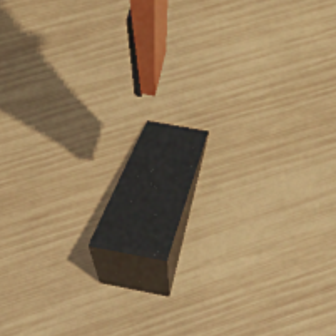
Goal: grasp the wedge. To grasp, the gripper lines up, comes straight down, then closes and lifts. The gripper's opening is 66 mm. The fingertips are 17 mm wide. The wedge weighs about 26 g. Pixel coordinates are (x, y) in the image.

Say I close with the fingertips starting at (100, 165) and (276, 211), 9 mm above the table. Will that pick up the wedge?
Yes
